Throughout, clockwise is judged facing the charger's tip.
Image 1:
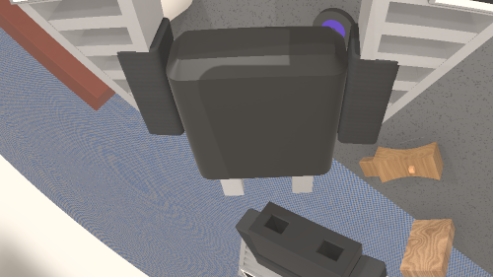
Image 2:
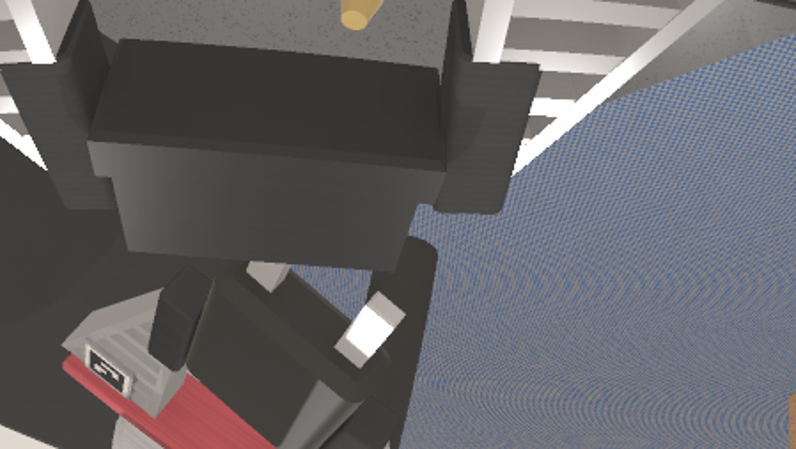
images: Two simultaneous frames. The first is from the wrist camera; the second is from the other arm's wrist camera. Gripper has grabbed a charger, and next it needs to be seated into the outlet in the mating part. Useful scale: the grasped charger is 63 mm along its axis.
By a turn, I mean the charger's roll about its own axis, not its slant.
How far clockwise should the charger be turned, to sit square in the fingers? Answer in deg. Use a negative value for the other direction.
-6

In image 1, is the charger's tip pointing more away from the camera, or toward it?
away
